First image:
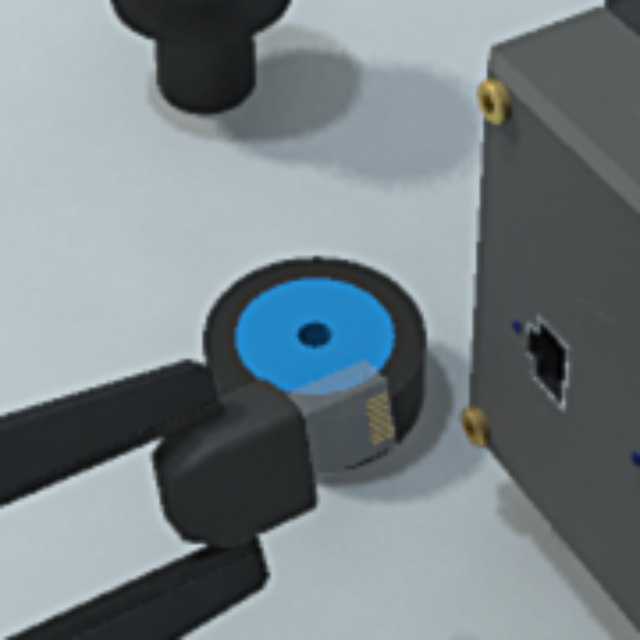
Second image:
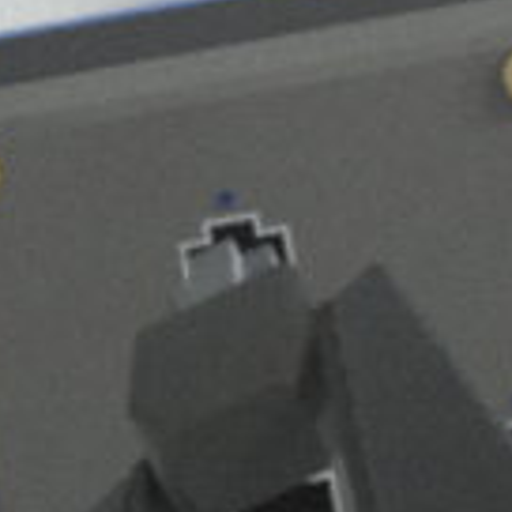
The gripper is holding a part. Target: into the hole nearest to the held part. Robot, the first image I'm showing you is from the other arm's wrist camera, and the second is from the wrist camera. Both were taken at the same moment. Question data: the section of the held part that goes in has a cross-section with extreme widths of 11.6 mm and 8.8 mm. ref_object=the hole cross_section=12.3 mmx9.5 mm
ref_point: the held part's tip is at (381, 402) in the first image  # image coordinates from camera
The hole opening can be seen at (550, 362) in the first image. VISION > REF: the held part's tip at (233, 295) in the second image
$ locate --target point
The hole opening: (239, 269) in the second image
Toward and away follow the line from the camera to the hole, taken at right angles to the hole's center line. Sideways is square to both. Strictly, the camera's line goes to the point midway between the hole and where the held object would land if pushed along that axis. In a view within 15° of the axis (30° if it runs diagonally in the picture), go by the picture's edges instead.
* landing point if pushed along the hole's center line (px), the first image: (526, 337)
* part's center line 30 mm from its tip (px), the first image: (200, 483)
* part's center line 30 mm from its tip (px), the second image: (244, 424)
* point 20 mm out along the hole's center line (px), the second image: (246, 333)
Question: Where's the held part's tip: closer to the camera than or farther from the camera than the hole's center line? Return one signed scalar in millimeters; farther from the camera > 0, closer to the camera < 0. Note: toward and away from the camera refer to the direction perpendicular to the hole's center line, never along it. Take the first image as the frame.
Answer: +4
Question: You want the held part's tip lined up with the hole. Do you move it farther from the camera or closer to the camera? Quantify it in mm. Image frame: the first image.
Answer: closer, 4 mm
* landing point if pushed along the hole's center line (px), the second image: (226, 217)
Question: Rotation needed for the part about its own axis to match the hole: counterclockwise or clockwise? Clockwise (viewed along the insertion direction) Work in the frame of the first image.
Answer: clockwise
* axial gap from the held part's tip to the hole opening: 26 mm
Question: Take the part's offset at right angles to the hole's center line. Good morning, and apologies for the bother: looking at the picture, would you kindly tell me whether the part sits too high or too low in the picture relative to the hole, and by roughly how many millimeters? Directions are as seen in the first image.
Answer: Too high, by 5 mm
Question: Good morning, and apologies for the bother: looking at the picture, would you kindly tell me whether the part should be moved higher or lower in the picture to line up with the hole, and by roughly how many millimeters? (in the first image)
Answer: Lower, by 5 mm
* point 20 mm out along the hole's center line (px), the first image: (439, 413)
